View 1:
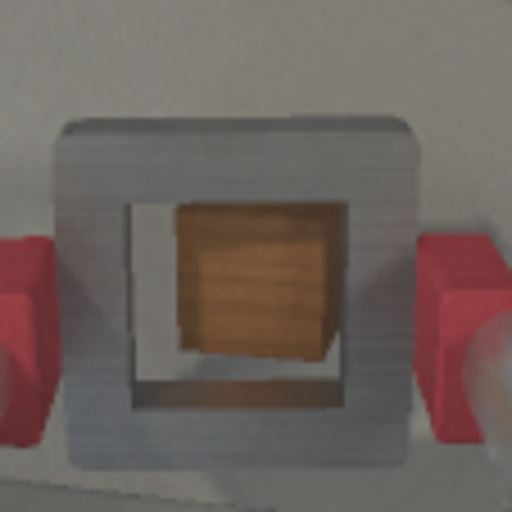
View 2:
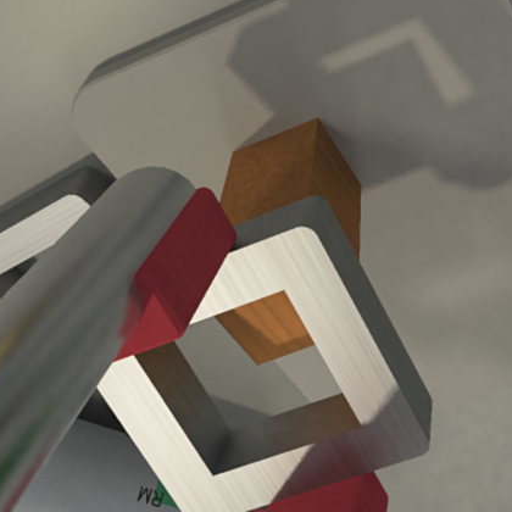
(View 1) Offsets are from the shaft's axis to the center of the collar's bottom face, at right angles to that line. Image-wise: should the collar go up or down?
Down
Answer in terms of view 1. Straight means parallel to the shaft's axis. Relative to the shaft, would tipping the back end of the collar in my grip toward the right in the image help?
No
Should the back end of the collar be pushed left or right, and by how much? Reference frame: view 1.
Left, 15°
